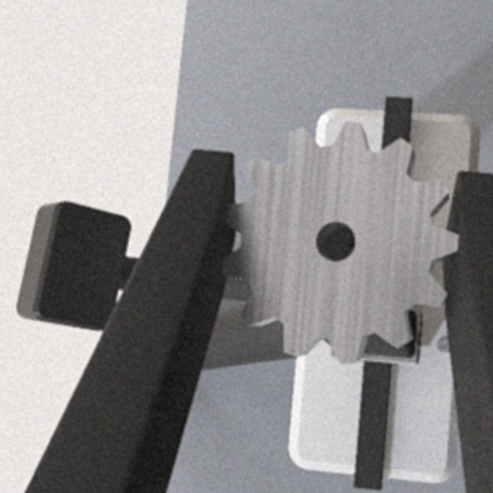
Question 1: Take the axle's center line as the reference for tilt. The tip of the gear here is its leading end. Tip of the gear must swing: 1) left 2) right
1

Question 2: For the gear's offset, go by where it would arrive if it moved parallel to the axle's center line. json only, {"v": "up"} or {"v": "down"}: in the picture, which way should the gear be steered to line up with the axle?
{"v": "down"}

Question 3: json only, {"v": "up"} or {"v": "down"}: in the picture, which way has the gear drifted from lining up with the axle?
{"v": "up"}
